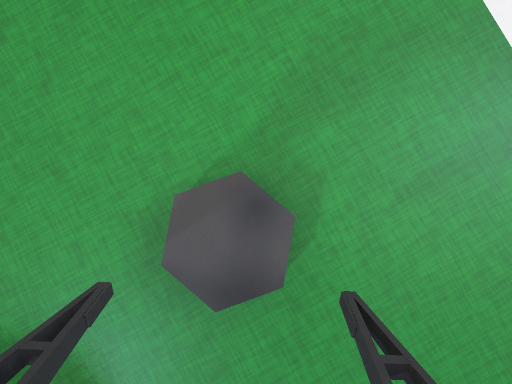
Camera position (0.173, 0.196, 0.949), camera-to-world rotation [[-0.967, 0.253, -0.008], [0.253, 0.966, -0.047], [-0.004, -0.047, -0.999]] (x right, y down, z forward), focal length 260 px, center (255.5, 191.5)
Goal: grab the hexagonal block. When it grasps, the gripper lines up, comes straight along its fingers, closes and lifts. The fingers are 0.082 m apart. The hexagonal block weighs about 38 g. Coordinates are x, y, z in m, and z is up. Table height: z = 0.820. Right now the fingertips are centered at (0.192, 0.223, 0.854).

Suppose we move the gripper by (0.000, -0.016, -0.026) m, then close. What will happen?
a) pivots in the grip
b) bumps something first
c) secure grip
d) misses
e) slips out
c

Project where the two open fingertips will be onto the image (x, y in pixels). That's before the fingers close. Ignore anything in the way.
(136, 235) and (313, 242)

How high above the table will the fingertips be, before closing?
0.008 m

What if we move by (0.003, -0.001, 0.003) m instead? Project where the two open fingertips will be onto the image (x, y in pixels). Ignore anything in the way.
(101, 290) and (334, 299)

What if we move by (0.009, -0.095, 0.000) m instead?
(31, 48) and (248, 55)

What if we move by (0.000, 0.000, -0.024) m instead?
(141, 271) and (323, 278)

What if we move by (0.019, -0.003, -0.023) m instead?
(97, 275) and (280, 282)
